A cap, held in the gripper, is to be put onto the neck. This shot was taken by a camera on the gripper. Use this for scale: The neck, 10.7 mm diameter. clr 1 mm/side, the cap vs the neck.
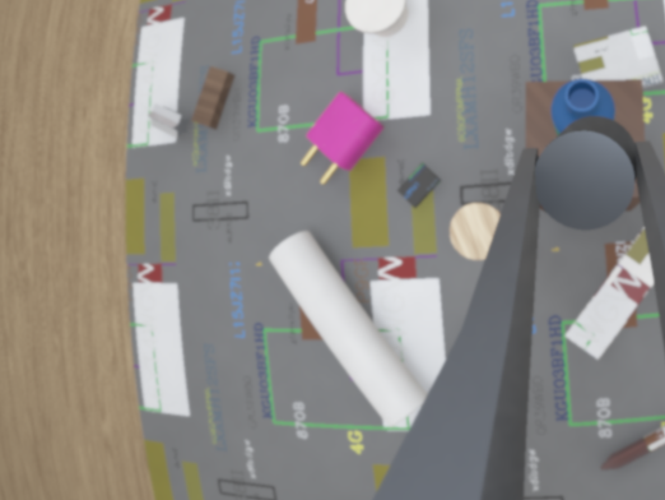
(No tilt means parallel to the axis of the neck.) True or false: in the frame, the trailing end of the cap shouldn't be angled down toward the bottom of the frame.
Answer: True
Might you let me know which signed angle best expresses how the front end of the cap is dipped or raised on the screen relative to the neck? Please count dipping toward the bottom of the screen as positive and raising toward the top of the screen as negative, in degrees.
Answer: -19°
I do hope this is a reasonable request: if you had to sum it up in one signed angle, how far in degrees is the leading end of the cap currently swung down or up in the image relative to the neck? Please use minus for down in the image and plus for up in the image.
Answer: +19°
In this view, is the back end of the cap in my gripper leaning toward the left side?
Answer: Yes
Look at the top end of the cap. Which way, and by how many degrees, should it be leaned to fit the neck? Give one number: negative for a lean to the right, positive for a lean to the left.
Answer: -6°
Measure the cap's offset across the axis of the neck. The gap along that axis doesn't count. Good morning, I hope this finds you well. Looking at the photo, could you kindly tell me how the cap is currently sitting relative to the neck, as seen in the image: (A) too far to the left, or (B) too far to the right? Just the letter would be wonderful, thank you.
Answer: B
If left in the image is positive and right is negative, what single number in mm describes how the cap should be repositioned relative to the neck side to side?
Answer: +3.7 mm
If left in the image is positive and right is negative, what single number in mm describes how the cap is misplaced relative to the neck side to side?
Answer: -3.7 mm
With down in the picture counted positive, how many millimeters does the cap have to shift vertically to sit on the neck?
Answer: -30.6 mm
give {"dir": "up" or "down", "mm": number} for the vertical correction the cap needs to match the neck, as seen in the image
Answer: {"dir": "up", "mm": 30.6}
